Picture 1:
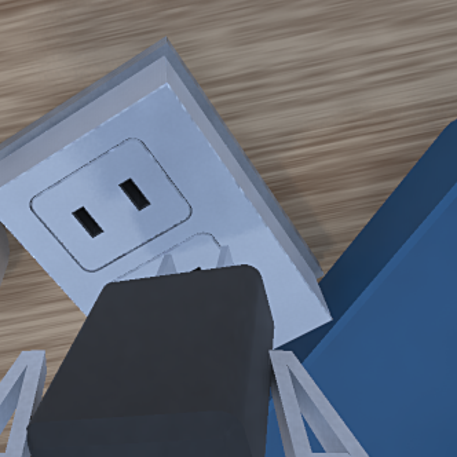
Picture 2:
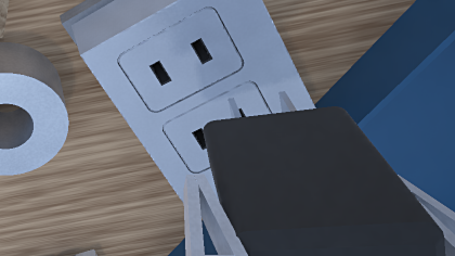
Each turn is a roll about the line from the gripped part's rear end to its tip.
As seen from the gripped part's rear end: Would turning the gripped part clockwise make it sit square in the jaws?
Yes
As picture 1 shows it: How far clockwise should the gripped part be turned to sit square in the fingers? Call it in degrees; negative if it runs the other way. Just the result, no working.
16
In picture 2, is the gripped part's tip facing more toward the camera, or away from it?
Away
